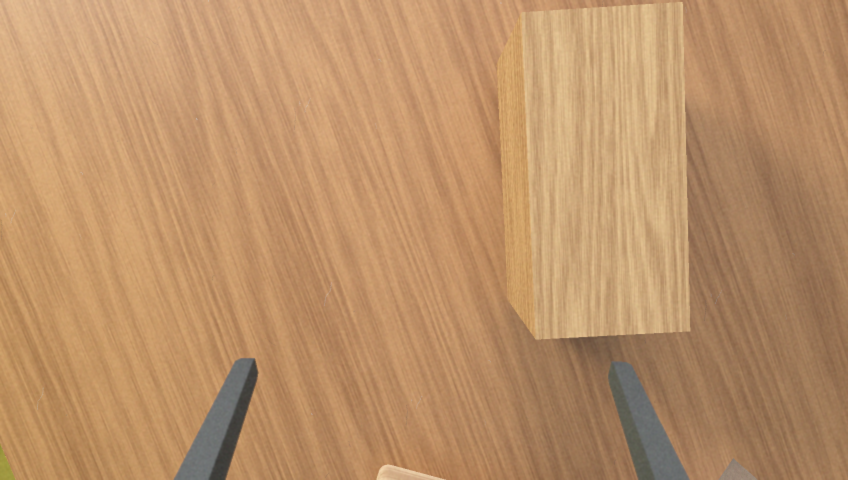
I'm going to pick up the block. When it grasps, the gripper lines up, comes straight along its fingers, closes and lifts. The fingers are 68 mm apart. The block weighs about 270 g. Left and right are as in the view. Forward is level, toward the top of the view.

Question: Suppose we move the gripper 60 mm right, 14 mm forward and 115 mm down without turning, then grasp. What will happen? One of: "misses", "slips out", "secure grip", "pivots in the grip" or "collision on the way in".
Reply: secure grip

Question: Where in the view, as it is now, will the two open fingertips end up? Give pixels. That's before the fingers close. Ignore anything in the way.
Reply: [499, 242] and [675, 243]

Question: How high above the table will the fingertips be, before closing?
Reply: 50 mm

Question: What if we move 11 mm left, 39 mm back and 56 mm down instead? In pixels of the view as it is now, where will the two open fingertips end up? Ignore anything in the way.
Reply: [282, 437] and [512, 440]

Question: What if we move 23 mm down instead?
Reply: [287, 336] and [579, 338]

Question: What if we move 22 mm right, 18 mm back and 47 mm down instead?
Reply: [387, 380] and [634, 383]

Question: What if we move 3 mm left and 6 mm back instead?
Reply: [242, 396] and [593, 400]

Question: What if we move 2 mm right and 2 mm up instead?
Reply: [264, 368] and [624, 372]

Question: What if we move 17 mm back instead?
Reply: [258, 448] and [607, 452]

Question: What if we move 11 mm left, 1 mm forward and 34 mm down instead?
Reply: [253, 321] and [523, 323]

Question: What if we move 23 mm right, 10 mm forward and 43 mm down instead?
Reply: [392, 279] and [650, 281]
